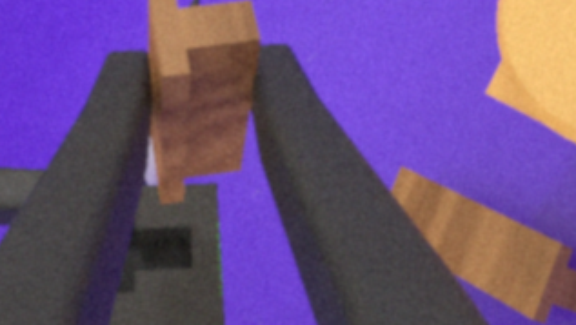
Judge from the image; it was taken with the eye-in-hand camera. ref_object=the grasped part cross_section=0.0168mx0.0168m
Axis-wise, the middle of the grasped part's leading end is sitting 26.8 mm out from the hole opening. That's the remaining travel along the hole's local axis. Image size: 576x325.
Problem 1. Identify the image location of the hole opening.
(150, 248)

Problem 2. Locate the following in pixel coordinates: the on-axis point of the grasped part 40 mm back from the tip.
(203, 52)

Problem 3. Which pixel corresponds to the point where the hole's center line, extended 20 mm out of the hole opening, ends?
(143, 210)

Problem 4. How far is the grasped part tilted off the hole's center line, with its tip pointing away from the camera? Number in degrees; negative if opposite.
+1

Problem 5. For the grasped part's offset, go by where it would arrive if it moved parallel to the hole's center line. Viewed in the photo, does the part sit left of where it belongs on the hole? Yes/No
No

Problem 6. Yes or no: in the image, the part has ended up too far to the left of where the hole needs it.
No

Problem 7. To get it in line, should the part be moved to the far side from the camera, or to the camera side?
To the camera side, 7 mm.

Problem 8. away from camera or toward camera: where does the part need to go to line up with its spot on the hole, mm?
toward camera, 7 mm

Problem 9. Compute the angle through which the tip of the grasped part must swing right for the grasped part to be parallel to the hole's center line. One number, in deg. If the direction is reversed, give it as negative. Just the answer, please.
+3

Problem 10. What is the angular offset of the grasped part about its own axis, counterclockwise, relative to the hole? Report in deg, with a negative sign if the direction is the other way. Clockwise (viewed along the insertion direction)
+7

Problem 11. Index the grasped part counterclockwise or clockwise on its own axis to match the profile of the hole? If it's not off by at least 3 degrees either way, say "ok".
clockwise
